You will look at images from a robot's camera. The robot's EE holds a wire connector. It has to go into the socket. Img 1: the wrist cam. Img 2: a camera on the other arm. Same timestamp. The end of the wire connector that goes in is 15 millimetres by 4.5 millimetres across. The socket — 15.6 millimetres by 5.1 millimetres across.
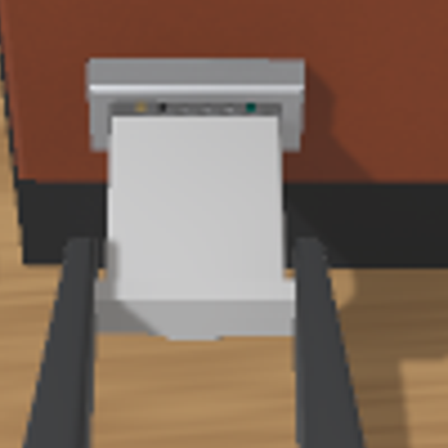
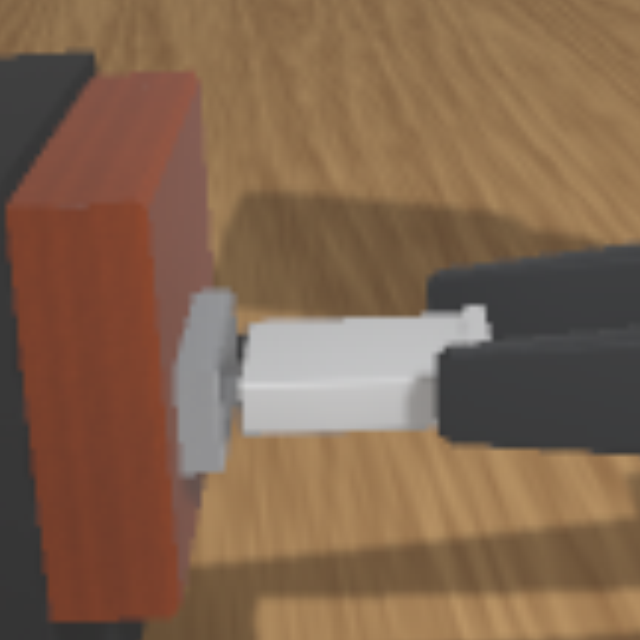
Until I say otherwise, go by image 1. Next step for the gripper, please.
It's lined up and straight, so guide it straight in.

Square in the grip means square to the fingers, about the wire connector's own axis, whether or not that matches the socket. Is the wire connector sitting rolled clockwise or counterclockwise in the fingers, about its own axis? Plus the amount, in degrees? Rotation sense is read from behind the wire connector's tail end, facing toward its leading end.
0°
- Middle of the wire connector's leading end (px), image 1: [195, 131]
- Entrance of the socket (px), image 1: [195, 121]
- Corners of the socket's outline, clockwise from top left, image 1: [108, 101], [283, 102], [281, 140], [110, 140]
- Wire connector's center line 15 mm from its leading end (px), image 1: [195, 263]
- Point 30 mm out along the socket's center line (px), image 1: [194, 399]
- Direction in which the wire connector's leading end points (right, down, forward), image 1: [0.01, -0.81, 0.59]
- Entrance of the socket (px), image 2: [229, 377]
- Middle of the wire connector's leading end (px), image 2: [244, 376]
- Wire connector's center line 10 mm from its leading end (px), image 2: [363, 372]
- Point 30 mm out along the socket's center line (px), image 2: [587, 363]
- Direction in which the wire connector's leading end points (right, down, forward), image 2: [-1.00, 0.04, 0.07]
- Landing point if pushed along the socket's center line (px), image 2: [229, 377]
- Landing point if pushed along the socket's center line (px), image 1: [195, 121]
